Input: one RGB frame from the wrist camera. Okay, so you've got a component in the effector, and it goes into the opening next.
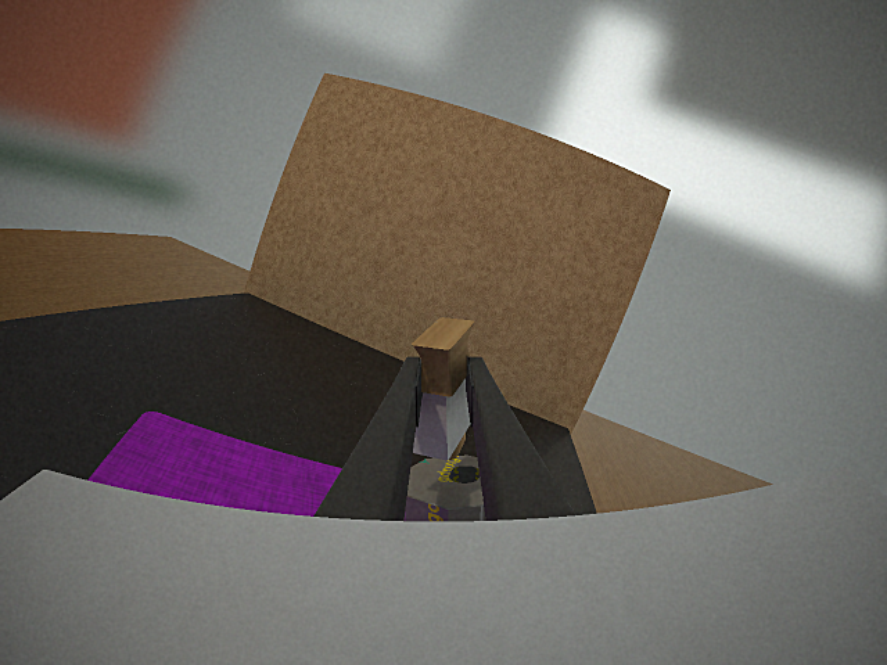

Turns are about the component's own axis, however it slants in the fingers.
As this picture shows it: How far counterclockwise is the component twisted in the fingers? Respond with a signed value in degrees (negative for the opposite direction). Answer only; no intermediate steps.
-22
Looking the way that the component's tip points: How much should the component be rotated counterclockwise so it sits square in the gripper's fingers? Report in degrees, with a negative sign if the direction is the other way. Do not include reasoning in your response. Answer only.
22
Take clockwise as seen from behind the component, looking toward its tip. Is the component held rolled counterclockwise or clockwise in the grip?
clockwise
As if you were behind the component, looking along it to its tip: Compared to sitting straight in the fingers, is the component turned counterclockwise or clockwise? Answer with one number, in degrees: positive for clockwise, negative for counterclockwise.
22
